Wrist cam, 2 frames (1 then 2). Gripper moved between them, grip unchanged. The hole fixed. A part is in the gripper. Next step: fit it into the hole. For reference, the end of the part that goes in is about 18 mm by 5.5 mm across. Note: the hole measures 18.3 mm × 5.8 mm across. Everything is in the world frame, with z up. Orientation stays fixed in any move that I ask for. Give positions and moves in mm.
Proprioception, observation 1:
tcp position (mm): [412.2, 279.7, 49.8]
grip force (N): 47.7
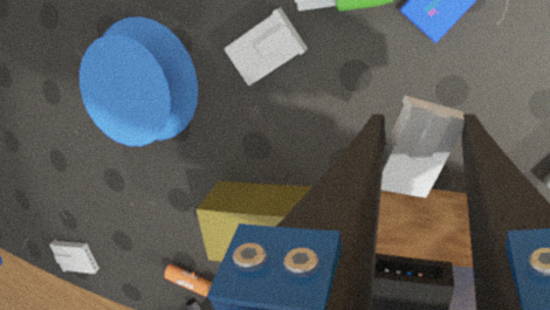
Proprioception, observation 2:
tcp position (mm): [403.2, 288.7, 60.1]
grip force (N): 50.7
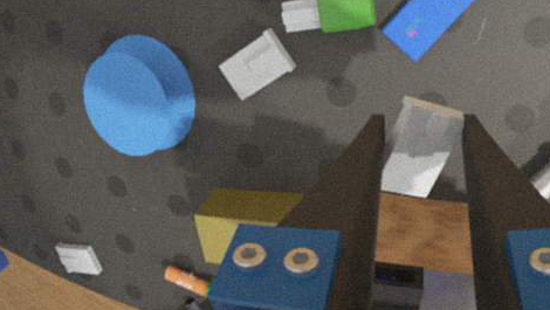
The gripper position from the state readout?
[403.2, 288.7, 60.1]
